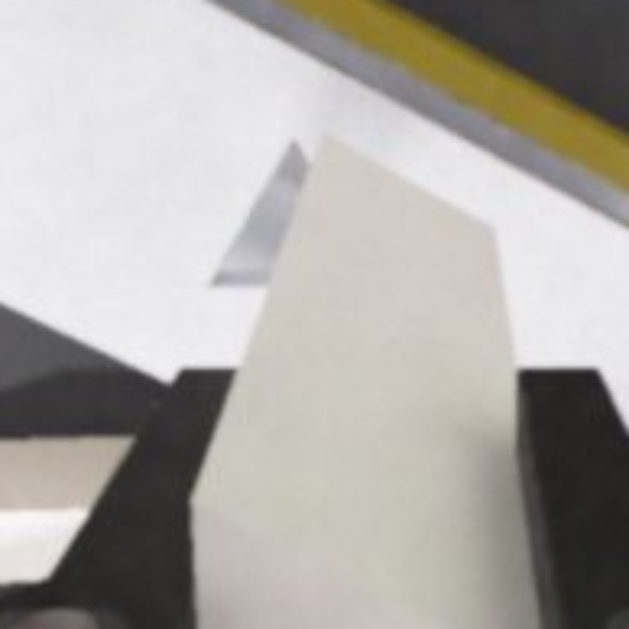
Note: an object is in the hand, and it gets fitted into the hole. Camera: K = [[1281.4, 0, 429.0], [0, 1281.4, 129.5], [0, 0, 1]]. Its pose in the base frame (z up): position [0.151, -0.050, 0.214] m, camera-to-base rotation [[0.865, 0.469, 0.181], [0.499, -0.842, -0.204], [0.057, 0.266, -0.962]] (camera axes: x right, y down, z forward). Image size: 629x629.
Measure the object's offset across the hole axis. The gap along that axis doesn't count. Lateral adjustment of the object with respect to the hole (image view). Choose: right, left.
Left

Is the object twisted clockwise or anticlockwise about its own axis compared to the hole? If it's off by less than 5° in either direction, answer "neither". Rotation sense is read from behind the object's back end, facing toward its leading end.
Anticlockwise

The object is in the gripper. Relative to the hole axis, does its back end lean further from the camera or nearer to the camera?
Nearer

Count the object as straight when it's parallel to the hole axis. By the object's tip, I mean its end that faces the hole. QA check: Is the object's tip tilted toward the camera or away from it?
The tip is tilted 2.2° away from the camera.

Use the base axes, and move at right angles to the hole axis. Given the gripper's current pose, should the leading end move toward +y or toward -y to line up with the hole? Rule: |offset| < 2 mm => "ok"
-y

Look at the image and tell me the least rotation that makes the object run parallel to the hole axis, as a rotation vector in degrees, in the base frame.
[0, 4, 0]

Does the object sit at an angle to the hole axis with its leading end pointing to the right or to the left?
Right

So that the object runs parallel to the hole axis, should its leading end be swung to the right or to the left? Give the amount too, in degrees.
3.4° left

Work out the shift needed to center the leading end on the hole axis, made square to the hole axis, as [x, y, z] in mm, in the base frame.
[-5.4, -14.4, 0.0]

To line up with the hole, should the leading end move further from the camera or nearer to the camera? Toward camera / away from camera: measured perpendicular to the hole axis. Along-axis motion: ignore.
Further
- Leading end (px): (381, 227)
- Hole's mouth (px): (297, 236)
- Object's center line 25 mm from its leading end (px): (373, 296)
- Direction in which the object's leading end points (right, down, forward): [0.00, -0.23, 0.97]
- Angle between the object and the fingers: 0.0°
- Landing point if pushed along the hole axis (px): (378, 171)
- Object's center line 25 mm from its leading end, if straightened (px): (386, 305)
